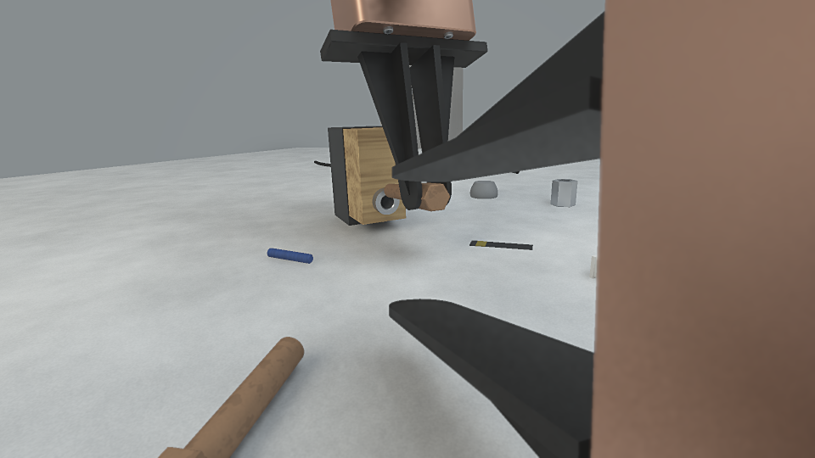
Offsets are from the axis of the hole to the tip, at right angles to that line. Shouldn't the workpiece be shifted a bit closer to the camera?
No
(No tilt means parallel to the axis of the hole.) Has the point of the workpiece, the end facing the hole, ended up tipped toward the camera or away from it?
Away from it
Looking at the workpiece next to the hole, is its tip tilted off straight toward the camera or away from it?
Its tip is tilted off away from the camera.
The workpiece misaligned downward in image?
No
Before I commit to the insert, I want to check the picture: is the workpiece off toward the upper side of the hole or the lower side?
It's off toward the upper side in the picture.
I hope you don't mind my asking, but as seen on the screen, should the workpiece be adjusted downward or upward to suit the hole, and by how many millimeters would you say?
Downward, 8 mm
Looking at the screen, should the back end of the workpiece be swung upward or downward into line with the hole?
downward
